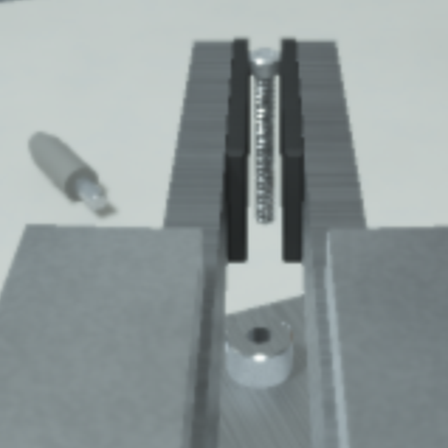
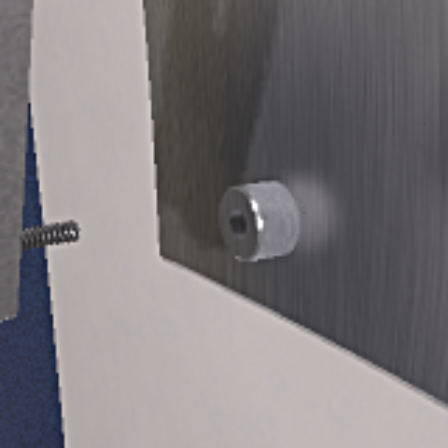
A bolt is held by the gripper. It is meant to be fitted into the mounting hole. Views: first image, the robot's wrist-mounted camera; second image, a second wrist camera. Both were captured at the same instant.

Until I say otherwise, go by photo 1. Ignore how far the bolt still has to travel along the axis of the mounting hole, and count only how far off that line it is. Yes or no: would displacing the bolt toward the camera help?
No
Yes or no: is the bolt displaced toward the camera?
Yes
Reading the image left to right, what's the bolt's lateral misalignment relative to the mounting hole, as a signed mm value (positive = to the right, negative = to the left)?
+1.0 mm
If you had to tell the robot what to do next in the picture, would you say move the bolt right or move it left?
I'd say move it left.
